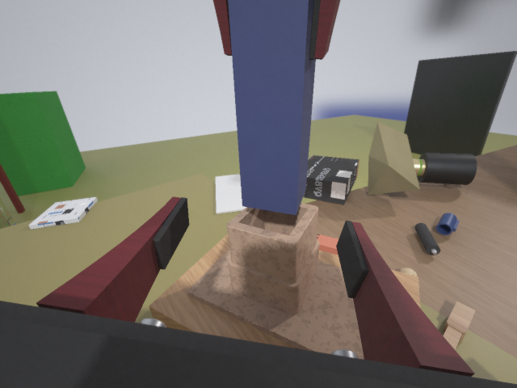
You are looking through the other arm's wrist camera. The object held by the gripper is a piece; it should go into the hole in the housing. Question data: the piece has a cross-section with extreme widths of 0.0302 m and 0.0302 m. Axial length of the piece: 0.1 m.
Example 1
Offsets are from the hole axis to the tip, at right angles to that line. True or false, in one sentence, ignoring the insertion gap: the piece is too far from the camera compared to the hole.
True, it is too far from the camera.
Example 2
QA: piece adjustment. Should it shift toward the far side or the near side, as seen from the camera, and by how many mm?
Near side, 5.7 mm
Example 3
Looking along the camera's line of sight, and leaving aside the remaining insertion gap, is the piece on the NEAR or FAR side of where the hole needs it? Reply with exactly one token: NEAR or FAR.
FAR
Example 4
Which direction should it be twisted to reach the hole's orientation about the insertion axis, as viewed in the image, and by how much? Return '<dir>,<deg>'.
clockwise,9
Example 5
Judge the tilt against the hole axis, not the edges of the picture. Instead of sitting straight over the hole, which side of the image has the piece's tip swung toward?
Left
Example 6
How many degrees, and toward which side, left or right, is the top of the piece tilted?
2 degrees, right
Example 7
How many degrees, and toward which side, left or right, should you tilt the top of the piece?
2 degrees, left
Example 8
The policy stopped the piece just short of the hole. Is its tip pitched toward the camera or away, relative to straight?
Its tip is pitched away from the camera.
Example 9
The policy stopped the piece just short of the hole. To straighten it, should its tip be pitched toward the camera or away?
Its tip should be pitched toward the camera.
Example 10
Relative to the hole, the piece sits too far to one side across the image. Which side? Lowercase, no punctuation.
right
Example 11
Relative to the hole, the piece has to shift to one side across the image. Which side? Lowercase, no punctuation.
left
